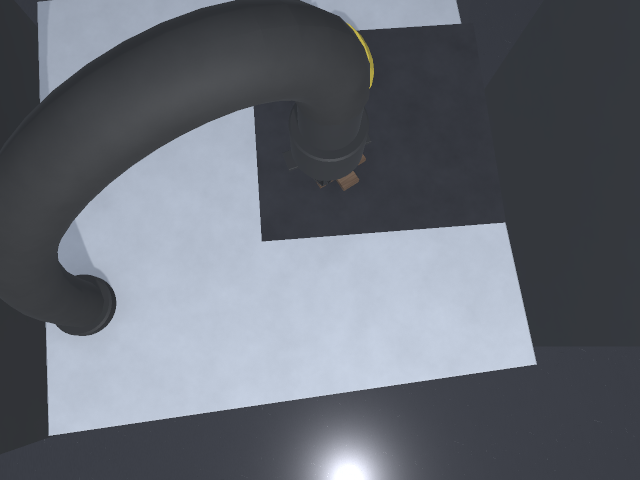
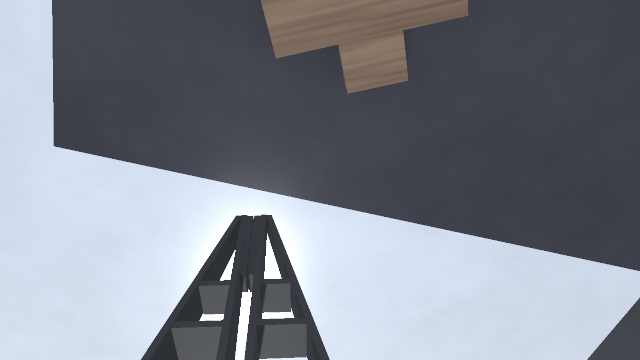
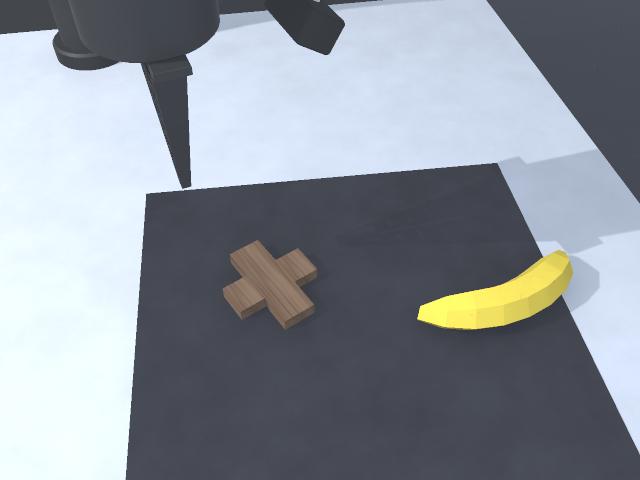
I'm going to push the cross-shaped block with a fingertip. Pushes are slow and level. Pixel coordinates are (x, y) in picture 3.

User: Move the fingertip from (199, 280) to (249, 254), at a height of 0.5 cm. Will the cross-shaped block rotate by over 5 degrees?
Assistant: Yes
